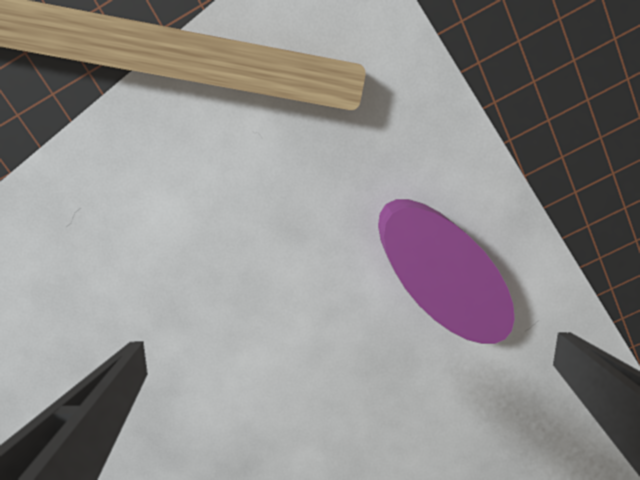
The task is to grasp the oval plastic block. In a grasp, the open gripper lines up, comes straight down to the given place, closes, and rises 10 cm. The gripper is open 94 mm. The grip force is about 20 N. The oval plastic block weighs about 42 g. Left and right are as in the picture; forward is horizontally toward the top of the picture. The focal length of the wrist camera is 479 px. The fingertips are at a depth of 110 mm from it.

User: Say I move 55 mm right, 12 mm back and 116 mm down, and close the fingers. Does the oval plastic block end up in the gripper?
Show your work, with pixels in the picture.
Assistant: Open fingertips: (346, 247) and (544, 244)
Their height above the table: 7 mm
Way in: clear.
The fingers overlap it by 12 mm from their tips.
Width at the pads: 47 mm
Once gripped, the pads press on it about 15° from head-on.
Weight: about 42 g
Center of mass: (445, 272), 14 mm horizontally from the middle of where it's gripped
The pads can hold that.
Answer: Yes
